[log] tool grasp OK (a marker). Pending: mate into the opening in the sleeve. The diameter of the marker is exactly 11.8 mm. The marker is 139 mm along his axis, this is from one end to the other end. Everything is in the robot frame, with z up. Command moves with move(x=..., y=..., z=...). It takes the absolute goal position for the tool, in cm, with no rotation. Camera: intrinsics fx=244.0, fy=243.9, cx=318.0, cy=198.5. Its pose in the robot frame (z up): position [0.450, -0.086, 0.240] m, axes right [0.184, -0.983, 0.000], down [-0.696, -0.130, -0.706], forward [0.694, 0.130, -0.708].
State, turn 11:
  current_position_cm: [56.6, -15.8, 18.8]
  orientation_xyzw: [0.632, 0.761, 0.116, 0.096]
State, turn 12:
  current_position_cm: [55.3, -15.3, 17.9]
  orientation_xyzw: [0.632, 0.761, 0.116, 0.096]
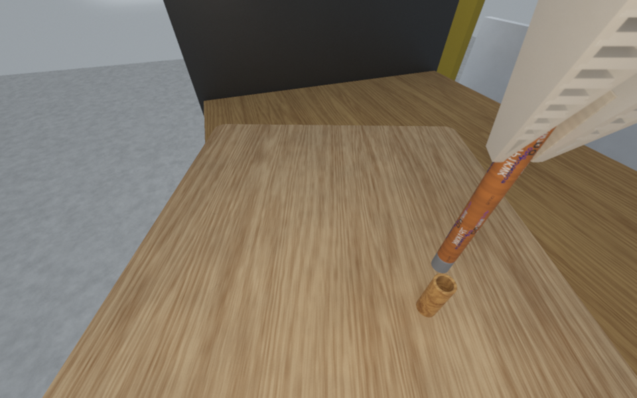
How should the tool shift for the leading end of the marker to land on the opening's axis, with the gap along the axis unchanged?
move(x=55.0, y=-16.2, z=17.9)
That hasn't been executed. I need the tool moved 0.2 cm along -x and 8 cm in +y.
move(x=55.1, y=-7.3, z=17.9)
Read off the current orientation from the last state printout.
[0.632, 0.761, 0.116, 0.096]
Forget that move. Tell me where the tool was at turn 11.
[56.6, -15.8, 18.8]
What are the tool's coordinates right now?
[55.3, -15.3, 17.9]
